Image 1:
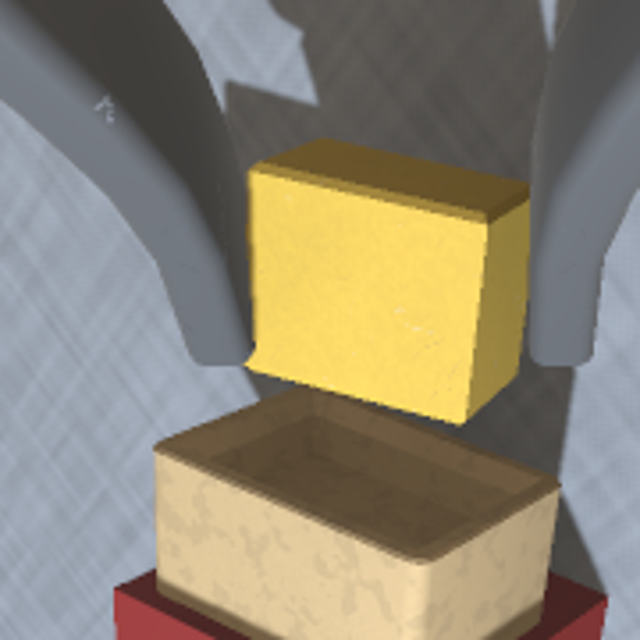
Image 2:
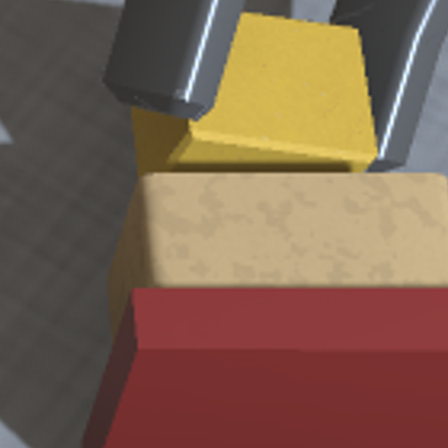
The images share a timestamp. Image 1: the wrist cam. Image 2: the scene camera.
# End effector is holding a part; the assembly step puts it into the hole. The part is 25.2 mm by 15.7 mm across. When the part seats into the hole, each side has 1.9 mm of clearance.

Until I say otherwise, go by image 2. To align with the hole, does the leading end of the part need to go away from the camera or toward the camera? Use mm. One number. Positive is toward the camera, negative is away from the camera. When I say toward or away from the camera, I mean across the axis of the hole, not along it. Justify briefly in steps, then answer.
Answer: Image 2: leading end at (258, 180), hole at (270, 230)
Image 1: leading end at (382, 376), hole at (360, 462)
Let g be the gap along the axis, d the offset away from image 2's camera, and s the offset to the right in image 2
s ≈ -0.8 mm
In image 2 it looks 6.4 mm out along the axis: 0.86 g - 0.5 d = 6.4
In image 1 it looks 9.2 mm out along the axis: 0.91 g + 0.26 d - 0.33 s = 9.2
Solving: g = 9.0 mm, d = 2.7 mm
Final answer: 2.7
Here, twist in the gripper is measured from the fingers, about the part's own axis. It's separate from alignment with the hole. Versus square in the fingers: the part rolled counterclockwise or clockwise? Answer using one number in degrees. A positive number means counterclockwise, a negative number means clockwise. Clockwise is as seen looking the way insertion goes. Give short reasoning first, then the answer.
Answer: Across its leading end, its midline runs from (171, 169) to (344, 192)
Square in the fingers, that would run from (190, 152) to (324, 208)
So it's rolled about 20° clockwise
Final answer: -20
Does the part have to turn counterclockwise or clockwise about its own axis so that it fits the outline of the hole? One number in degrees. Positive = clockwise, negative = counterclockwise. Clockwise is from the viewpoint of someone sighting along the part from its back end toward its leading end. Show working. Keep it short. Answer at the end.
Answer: Across its leading end, its midline runs from (171, 169) to (344, 192)
Matched to the hole, that would run from (165, 180) to (351, 180)
So it's rolled about 13° counterclockwise
Final answer: 13
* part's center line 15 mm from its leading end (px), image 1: (393, 235)
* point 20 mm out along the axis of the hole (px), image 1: (372, 281)
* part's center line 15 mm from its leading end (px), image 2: (245, 84)
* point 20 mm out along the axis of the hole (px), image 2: (253, 96)
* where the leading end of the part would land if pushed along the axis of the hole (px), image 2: (266, 242)
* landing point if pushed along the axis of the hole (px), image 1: (376, 454)
